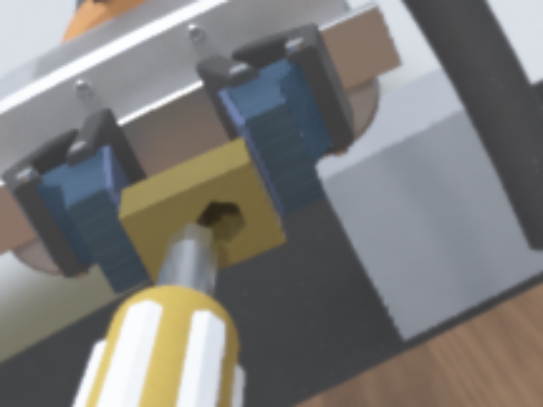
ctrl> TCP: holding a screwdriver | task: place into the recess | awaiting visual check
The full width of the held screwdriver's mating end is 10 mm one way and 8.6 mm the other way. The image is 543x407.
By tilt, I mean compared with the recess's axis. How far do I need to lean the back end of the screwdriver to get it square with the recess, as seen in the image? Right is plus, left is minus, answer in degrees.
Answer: 6°

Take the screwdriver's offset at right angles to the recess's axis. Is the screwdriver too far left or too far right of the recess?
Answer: left

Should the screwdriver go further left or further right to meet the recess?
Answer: right

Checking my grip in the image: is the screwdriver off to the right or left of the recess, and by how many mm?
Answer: Left, 5.8 mm

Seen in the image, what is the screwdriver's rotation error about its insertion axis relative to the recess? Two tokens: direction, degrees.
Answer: clockwise 11

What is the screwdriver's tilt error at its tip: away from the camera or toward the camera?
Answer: The tip is off by 2° away from the camera.

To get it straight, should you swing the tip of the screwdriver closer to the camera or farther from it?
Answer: closer

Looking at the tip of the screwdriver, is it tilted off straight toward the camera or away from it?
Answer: Away
